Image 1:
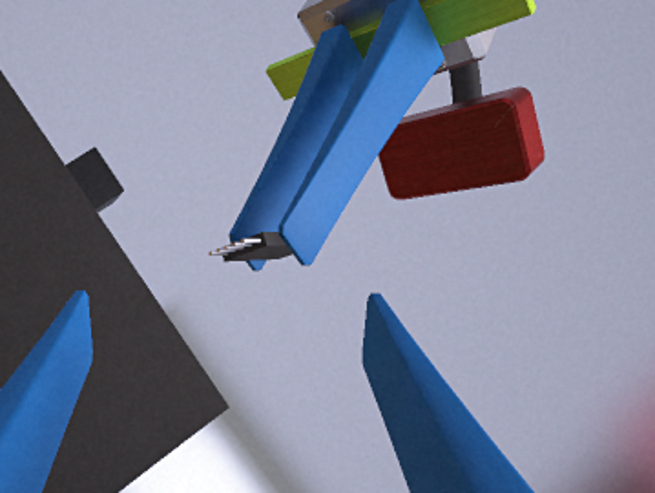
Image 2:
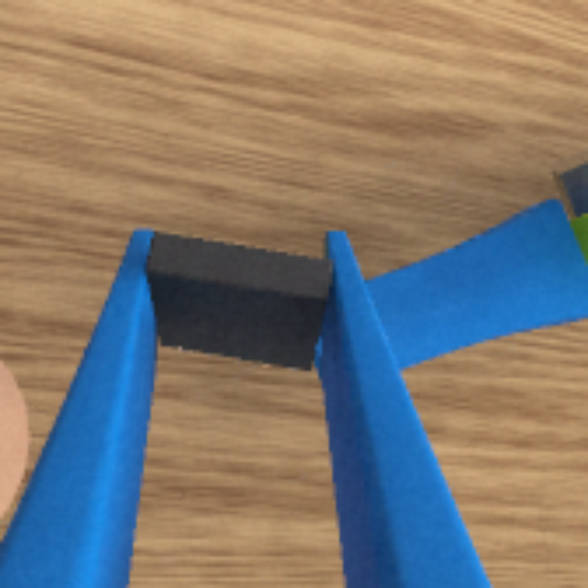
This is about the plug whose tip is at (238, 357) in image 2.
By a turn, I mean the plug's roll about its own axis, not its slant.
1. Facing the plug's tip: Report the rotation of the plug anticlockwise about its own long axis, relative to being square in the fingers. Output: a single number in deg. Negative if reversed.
9.5

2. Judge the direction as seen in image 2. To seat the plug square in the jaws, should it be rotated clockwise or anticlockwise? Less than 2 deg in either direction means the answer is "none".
anticlockwise

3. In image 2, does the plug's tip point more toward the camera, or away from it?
away
